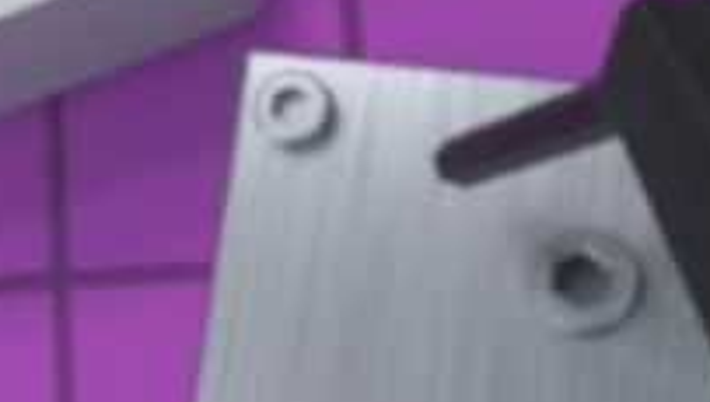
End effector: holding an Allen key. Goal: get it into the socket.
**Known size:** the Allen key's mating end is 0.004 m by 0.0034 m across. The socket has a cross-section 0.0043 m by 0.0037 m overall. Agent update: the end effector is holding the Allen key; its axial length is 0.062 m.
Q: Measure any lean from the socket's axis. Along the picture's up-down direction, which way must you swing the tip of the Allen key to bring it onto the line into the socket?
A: Downward

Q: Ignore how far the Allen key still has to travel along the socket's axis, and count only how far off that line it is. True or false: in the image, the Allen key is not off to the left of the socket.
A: False

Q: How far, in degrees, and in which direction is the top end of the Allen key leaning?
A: 33° to the right

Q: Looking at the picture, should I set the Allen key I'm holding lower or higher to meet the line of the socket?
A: lower
